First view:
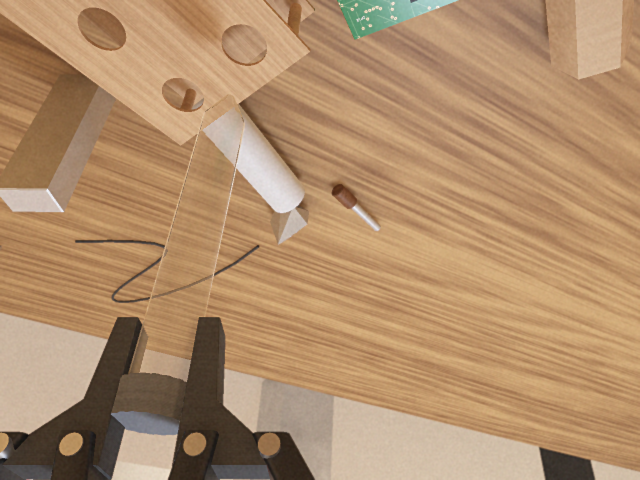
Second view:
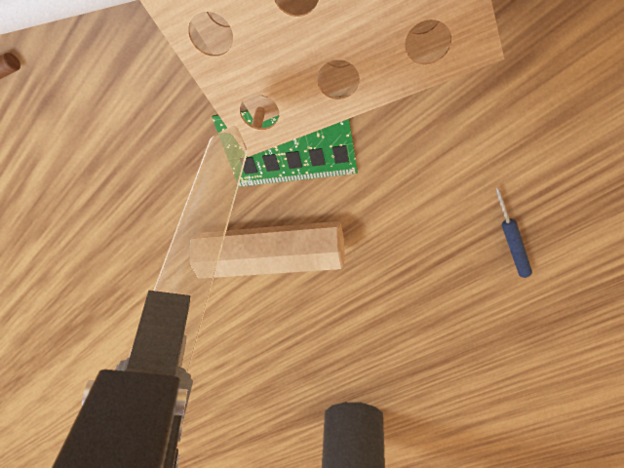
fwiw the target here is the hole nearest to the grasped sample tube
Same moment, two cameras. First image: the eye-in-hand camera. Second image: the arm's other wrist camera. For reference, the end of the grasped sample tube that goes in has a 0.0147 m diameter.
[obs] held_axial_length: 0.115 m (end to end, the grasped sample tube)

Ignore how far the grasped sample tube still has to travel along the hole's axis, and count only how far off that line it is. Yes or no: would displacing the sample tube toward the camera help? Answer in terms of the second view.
No
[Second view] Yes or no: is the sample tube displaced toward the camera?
Yes
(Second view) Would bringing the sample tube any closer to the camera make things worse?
Yes
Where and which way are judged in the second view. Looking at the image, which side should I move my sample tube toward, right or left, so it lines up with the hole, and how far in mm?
Right, 7.9 mm
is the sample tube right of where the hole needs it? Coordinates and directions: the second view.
no
